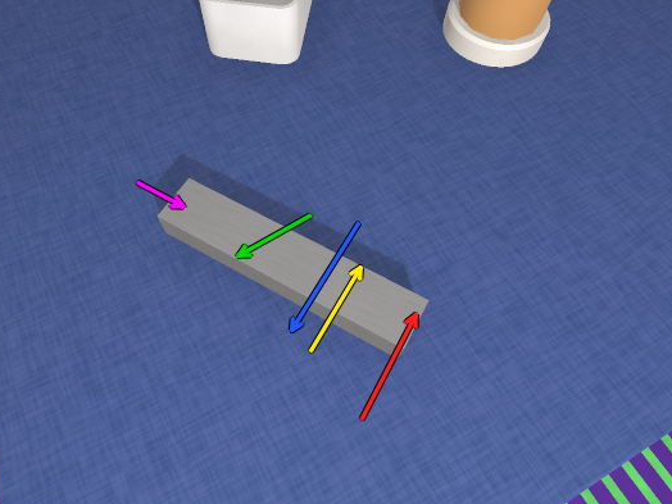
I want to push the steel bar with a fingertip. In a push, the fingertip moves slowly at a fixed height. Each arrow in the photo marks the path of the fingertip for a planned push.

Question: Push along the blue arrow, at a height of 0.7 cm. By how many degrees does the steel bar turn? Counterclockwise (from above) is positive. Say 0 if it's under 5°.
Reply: -36
